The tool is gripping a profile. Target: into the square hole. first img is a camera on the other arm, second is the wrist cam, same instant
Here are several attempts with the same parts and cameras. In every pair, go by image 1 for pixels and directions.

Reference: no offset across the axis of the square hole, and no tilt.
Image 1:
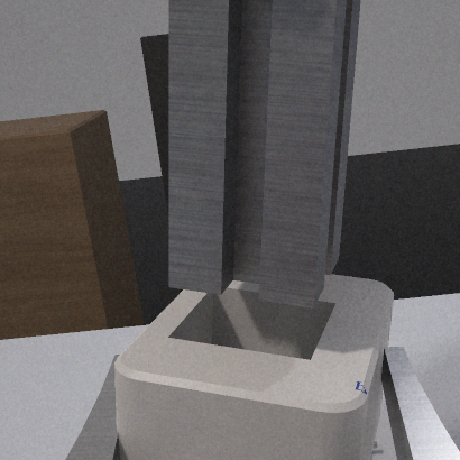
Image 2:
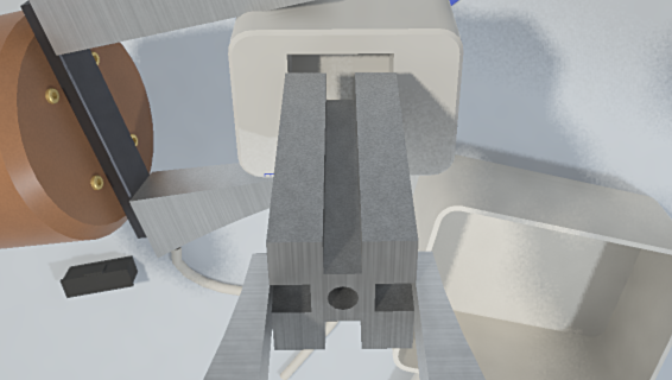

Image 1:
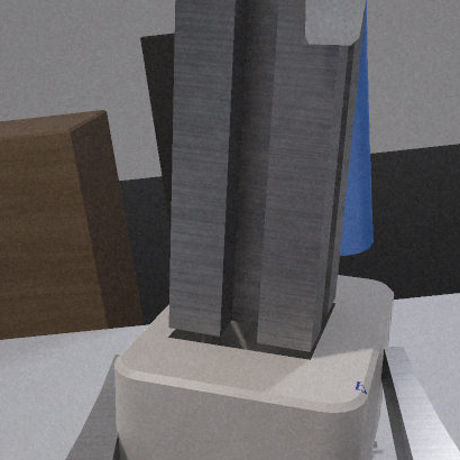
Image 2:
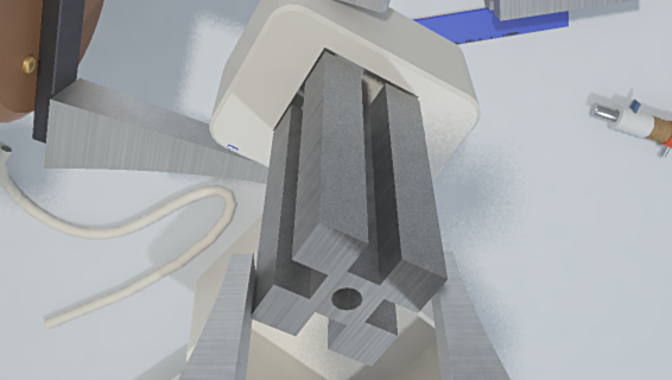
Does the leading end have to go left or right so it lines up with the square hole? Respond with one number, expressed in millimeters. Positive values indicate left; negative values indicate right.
0.0
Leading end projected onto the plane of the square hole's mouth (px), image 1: (257, 319)
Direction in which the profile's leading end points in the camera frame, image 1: [-0.07, 0.93, 0.36]
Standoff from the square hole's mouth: 1.8 mm

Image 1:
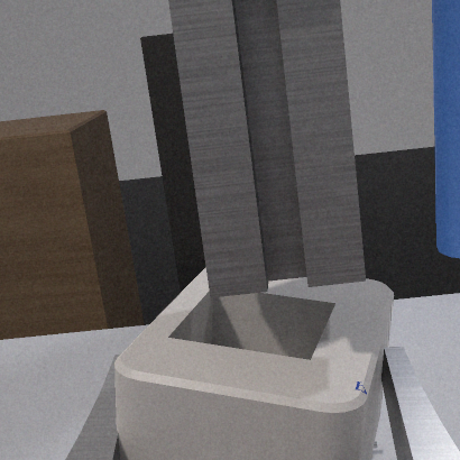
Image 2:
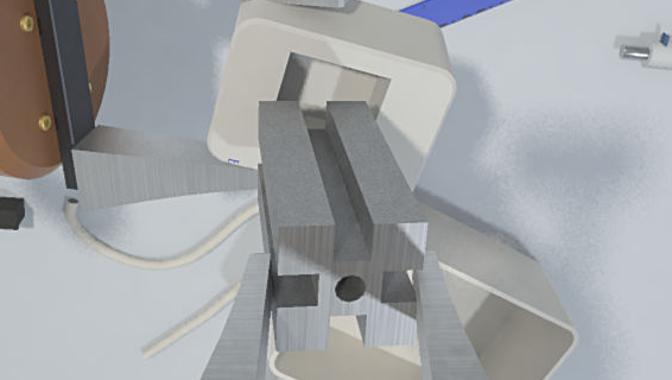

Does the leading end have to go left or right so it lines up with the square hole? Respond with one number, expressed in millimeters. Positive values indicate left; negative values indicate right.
6.1
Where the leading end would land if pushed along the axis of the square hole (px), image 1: (284, 328)
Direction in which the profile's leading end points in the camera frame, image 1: [0.12, 0.97, 0.23]
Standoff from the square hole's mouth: 13.3 mm

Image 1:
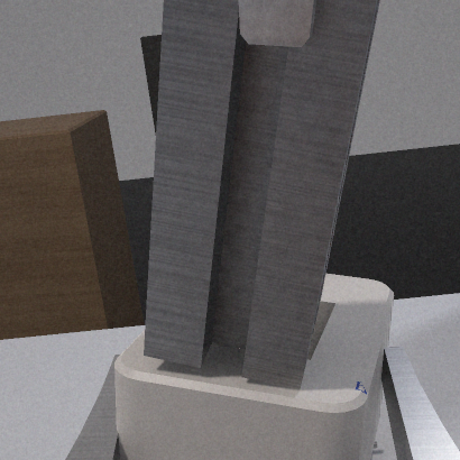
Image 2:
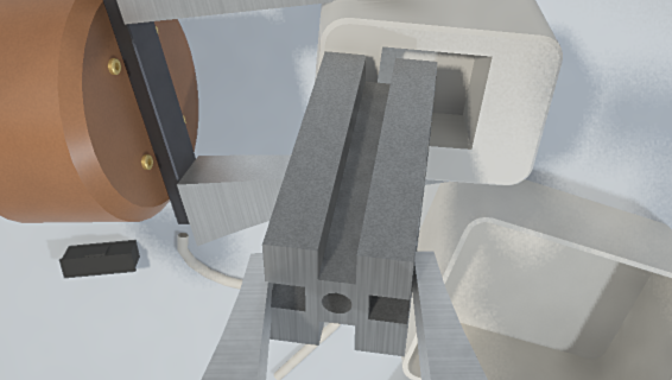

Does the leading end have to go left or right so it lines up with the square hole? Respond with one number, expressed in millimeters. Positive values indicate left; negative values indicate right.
-3.9
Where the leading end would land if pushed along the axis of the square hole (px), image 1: (237, 346)
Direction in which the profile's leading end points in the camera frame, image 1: [-0.13, 0.85, 0.51]
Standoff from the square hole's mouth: 4.2 mm

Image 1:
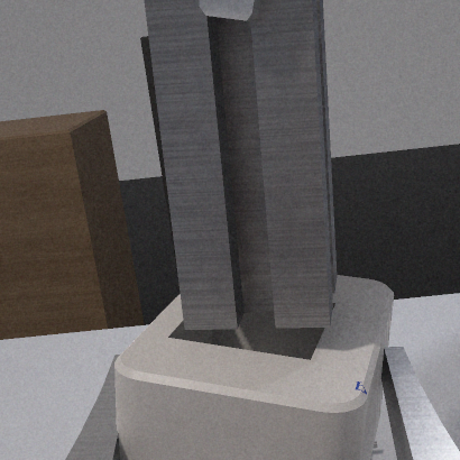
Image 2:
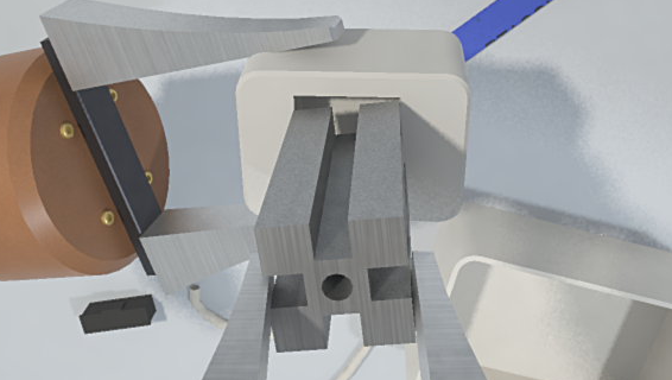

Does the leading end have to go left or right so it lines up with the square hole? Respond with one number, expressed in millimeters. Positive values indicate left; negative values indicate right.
1.8
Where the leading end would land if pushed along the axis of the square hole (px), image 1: (265, 317)
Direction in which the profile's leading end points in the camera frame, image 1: [0.08, 0.94, 0.32]
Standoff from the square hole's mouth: 3.9 mm
